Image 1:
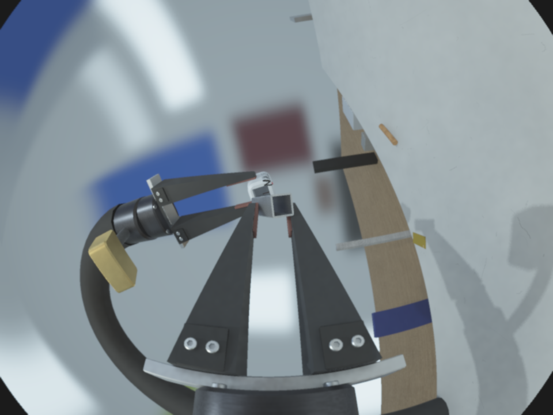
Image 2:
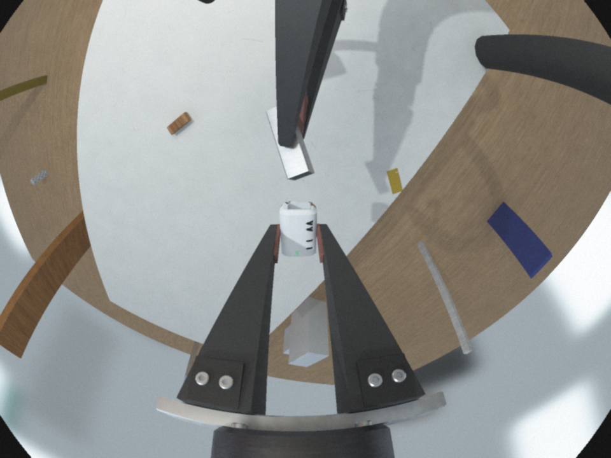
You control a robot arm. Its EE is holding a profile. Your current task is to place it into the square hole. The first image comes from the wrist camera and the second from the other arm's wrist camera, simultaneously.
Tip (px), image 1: (260, 205)
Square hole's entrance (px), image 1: (262, 194)
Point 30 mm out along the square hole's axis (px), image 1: (264, 207)
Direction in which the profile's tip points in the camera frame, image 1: [-0.36, 0.01, 0.93]
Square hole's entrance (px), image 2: (299, 205)
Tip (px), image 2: (301, 175)
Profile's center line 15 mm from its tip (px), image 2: (294, 154)
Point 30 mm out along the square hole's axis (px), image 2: (298, 160)
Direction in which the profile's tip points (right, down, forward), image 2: [0.31, 0.95, 0.03]
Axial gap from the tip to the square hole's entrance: 2.08 cm
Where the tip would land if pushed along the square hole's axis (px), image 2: (301, 207)
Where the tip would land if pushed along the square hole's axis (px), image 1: (259, 196)
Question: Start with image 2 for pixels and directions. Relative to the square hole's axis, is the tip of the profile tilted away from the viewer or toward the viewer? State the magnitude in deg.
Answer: Toward, 20 degrees
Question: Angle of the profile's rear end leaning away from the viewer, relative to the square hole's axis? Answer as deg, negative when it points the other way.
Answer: +20
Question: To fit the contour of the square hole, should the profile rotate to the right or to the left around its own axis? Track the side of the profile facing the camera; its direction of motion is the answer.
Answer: Right
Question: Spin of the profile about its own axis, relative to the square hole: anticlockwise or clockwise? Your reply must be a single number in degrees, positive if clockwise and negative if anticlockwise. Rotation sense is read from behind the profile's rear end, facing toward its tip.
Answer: +15
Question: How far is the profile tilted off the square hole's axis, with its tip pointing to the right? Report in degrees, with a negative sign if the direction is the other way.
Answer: +18
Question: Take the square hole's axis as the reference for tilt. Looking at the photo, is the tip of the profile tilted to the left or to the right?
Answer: To the right.
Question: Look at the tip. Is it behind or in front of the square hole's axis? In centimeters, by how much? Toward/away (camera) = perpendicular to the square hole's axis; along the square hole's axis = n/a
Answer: In front, 0.35 cm
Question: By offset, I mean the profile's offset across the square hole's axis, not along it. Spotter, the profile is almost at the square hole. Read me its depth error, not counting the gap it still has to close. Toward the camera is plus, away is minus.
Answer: +3.5 mm
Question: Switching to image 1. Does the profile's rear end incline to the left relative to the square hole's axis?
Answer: No
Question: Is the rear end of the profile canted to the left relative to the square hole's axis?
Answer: No
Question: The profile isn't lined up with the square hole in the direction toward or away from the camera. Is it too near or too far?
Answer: Too far
